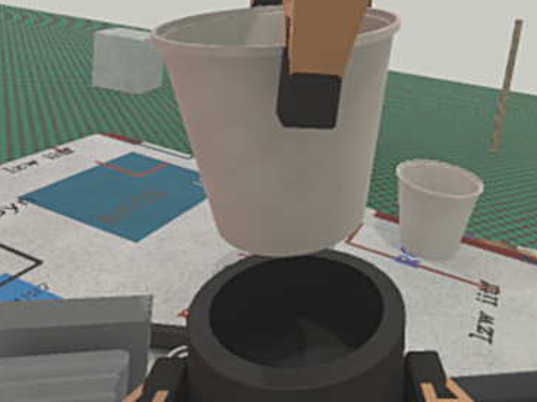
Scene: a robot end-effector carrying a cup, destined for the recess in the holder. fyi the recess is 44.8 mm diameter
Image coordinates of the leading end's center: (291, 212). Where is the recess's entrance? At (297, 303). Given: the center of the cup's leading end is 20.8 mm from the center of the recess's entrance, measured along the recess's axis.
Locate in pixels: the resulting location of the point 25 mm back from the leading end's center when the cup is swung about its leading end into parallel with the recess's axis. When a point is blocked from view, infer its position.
(290, 122)
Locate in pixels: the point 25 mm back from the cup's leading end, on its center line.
(285, 124)
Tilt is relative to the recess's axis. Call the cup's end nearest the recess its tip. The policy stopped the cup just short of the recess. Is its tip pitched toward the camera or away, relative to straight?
Its tip is pitched away from the camera.
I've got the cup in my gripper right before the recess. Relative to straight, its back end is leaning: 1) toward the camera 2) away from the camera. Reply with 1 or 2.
1
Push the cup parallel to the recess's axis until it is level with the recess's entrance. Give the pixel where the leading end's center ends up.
(292, 282)
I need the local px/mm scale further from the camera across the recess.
2.4
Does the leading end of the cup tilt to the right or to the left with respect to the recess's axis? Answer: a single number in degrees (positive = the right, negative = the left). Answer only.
3
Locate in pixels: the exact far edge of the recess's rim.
(296, 256)
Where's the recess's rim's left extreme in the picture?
(209, 307)
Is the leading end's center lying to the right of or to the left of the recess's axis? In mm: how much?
1.4 mm left
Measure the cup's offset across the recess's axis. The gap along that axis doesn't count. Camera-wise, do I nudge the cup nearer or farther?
nearer
